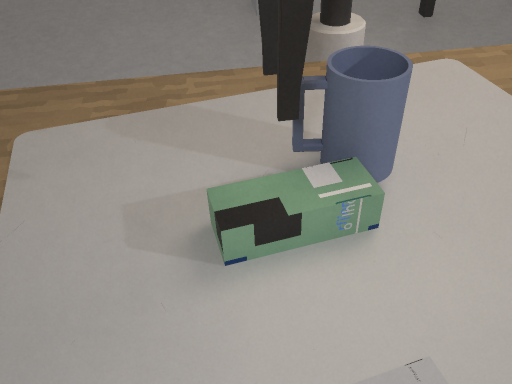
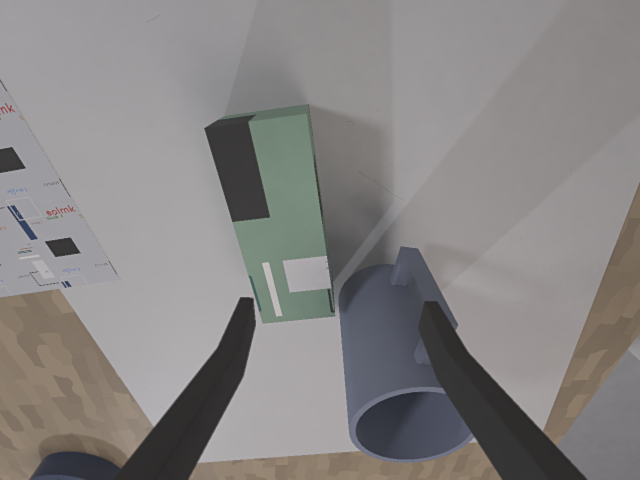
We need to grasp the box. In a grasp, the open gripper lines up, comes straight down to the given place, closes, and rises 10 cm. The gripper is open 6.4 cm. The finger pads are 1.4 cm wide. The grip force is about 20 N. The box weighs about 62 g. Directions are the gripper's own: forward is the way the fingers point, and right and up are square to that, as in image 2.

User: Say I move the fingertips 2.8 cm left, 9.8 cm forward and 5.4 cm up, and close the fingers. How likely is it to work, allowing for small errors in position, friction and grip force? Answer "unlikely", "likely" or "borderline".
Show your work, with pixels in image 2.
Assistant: Open fingertips: (229, 118) and (342, 122)
Their height above the table: 0.9 cm
Way in: a finger hits the box at (208, 142).
Answer: unlikely

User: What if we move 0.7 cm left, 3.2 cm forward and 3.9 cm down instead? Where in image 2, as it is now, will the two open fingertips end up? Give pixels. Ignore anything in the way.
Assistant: (257, 325) and (377, 327)

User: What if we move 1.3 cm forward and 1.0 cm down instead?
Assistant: (262, 308) and (407, 311)

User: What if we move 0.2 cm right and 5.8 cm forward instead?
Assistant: (277, 236) and (394, 239)

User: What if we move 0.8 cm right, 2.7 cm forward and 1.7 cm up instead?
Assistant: (282, 238) and (430, 241)
